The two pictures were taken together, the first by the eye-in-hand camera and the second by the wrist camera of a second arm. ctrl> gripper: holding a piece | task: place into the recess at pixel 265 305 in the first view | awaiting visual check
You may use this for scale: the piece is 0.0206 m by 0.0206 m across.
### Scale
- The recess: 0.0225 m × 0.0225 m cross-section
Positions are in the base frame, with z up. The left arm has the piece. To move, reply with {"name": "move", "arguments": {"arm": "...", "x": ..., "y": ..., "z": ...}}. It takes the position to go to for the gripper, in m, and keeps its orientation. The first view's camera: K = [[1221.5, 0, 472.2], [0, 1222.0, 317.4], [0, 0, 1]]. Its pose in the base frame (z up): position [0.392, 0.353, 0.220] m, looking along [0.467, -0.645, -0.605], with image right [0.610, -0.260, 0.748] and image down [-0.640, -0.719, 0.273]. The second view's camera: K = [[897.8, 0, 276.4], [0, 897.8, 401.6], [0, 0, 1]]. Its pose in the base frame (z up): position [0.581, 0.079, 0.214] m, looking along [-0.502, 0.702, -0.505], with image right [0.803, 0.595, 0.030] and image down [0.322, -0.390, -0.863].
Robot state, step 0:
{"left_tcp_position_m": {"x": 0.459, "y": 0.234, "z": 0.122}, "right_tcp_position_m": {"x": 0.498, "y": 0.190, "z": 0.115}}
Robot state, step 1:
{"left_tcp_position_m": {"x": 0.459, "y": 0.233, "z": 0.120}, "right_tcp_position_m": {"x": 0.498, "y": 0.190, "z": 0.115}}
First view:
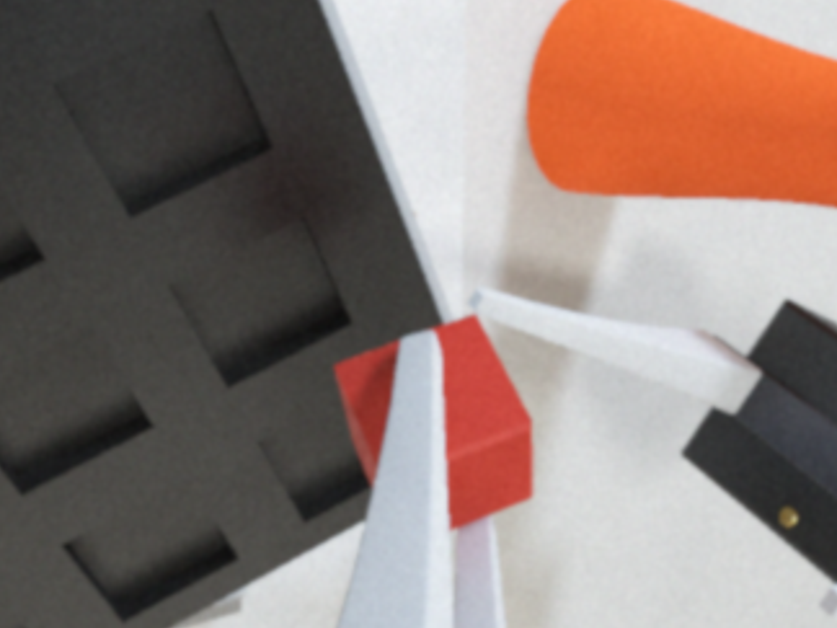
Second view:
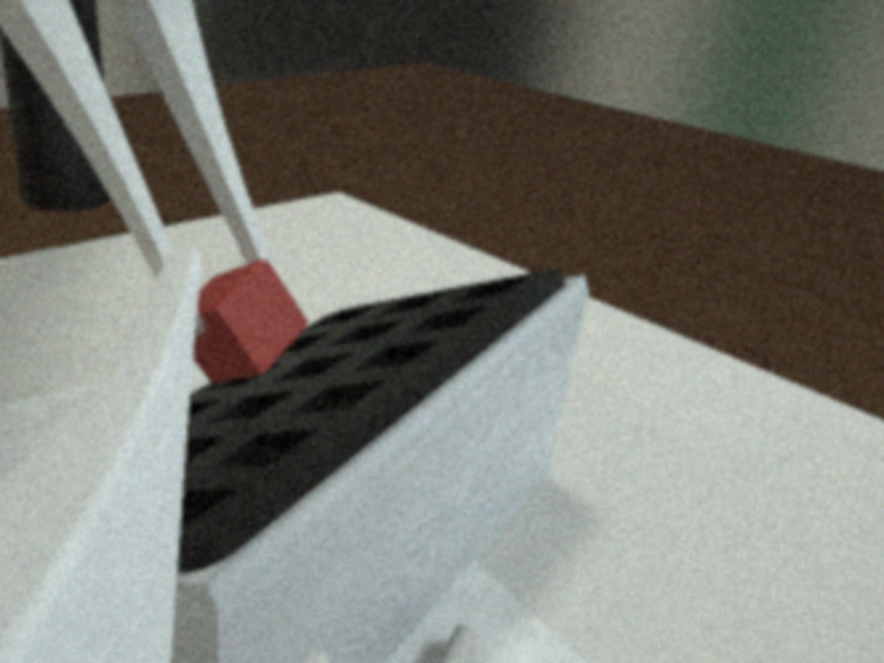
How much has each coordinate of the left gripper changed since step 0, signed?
{"x": 0.000, "y": -0.001, "z": -0.002}
